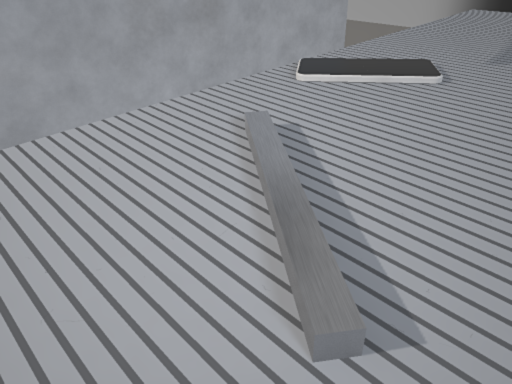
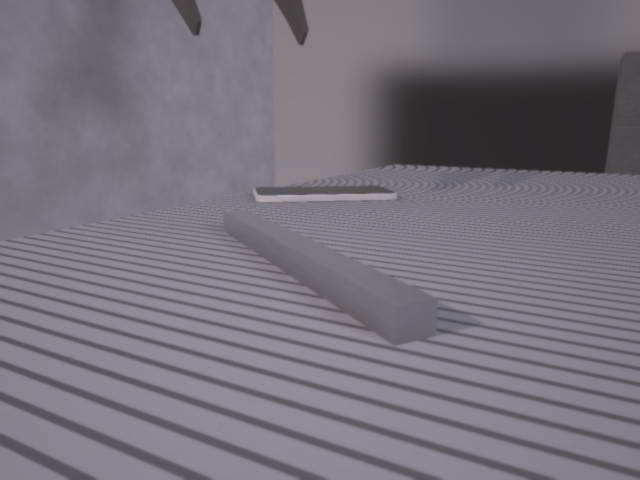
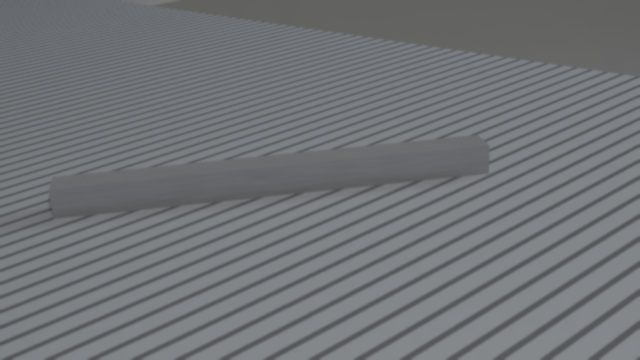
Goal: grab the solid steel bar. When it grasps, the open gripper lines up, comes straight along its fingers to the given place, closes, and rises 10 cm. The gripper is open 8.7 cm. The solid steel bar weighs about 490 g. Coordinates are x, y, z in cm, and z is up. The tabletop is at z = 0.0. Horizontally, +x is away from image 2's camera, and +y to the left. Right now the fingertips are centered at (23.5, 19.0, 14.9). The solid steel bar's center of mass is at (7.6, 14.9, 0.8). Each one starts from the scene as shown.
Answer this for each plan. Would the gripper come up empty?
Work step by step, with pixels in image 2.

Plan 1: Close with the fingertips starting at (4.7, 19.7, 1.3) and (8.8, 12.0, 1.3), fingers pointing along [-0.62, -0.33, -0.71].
Open fingertips: (195, 257) and (345, 240)
Their height above the table: 1.3 cm
Way in: clear.
The fingers overlap it by 1.1 cm from their tips.
Width at the pads: 1.8 cm
Once gripped, the pads press on it head-on.
Weight: about 490 g
Center of mass: (295, 253)
The pads can hold that.
Answer: No.

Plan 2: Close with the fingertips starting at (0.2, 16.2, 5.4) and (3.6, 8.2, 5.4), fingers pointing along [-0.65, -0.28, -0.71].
Open fingertips: (251, 187) and (436, 179)
Their height above the table: 5.4 cm
Way in: clear.
Between the pads: nothing. They close 4.7 cm short of it.
Answer: Yes.

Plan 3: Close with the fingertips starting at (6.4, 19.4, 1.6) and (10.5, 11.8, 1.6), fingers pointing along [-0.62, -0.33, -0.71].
Open fingertips: (208, 243) and (349, 229)
Their height above the table: 1.6 cm
Way in: clear.
The fingers overlap it by 0.7 cm from their tips.
Width at the pads: 1.8 cm
Once gripped, the pads press on it head-on.
Weight: about 490 g
Center of mass: (295, 253)
The pads can hold that.
Answer: No.
